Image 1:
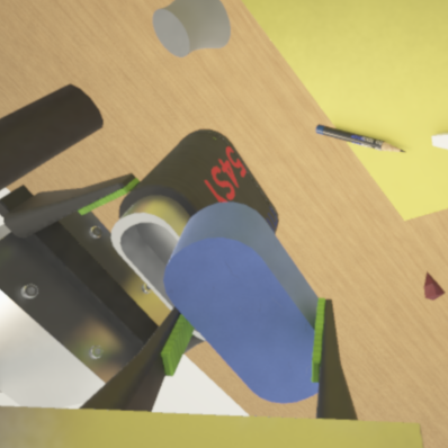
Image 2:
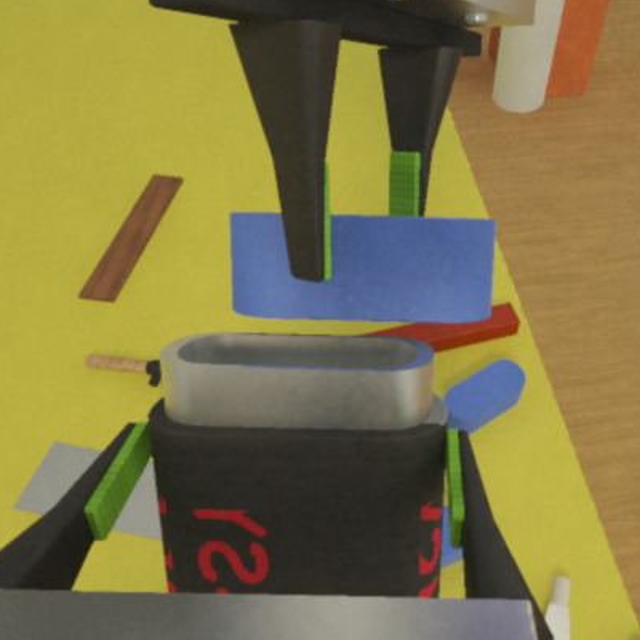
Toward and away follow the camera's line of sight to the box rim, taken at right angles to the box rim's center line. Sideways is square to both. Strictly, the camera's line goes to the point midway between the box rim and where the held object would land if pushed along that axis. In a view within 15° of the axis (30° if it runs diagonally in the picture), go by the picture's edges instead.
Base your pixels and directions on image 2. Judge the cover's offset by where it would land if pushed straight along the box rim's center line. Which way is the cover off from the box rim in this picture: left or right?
right
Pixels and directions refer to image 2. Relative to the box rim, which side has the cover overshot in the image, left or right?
Right
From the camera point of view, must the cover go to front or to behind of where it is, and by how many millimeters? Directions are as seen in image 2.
To front, 21.8 mm
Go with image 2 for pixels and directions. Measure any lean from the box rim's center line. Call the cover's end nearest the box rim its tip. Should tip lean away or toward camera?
away
